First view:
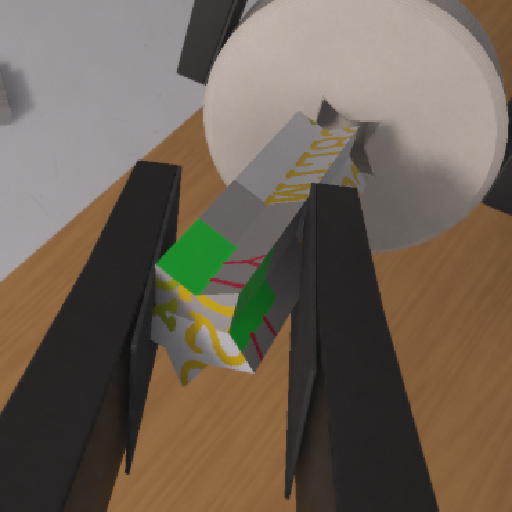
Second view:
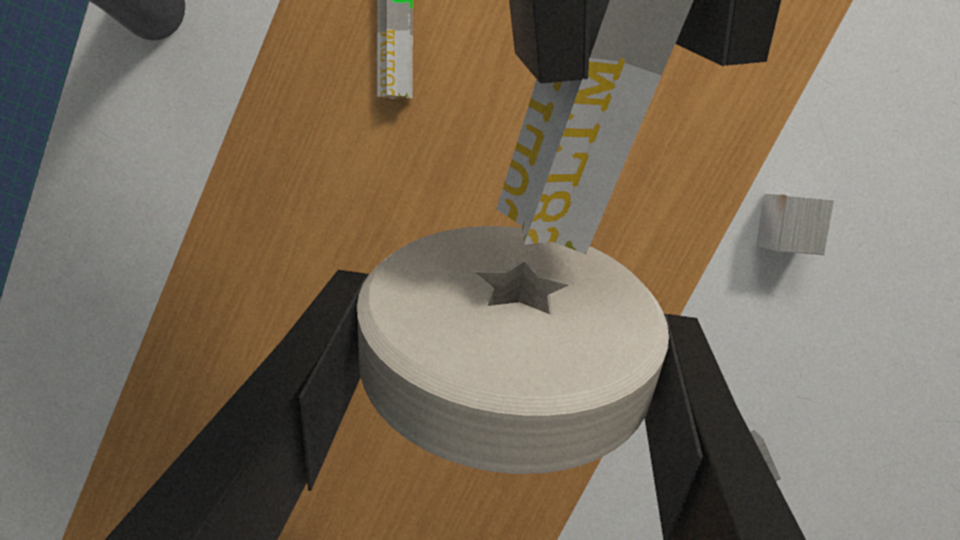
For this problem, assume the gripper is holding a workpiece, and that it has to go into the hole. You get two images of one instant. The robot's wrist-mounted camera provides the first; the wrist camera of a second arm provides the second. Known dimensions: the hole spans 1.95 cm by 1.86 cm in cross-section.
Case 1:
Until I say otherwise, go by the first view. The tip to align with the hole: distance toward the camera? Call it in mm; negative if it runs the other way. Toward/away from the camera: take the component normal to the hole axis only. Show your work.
The first view: tip at (321, 156), hole at (335, 144)
The second view: tip at (546, 225), hole at (521, 285)
Let g be the gap along the axis, d the offset away from the first view's camera, and s the offset to the right in the first view
s ≈ -2.0 mm
In the first view it looks 2.7 mm out along the axis: 0.46 g + 0.89 d + 0.01 s = 2.7
In the second view it looks 11.3 mm out along the axis: 0.84 g + 0.54 d - 0.1 s = 11.3
Solving: g = 16.8 mm, d = -5.7 mm
So: -5.7
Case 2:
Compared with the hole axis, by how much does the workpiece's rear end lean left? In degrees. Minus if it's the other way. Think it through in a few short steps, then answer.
Tip at (321, 156)
50 mm back along its center line: (215, 296)
If it were straight, that would be at (273, 329)
The difference has a component of 64.7 px left
At about 7.55 px/mm, that's 64.7 / 7.55 = 8.6 mm
Its rear end leans asin(8.6 / 50) = 10° that way, so its tip points right
So: +10
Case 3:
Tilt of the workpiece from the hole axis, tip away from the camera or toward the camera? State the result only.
away
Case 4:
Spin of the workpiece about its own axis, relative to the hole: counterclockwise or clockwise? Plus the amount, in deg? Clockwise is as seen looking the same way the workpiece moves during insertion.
counterclockwise, 14°
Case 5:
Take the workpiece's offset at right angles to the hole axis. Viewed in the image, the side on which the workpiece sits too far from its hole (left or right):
Left
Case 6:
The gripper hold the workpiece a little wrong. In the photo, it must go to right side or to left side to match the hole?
Right side
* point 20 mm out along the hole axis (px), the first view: (323, 193)
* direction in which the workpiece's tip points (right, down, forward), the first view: [0.41, -0.36, 0.84]
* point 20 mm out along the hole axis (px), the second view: (533, 195)
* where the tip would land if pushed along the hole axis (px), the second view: (534, 302)
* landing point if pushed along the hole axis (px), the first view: (332, 118)
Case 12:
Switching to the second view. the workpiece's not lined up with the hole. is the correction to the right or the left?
to the left
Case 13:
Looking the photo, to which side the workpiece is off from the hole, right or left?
Right
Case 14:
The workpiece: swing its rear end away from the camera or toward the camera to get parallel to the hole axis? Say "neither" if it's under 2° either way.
neither
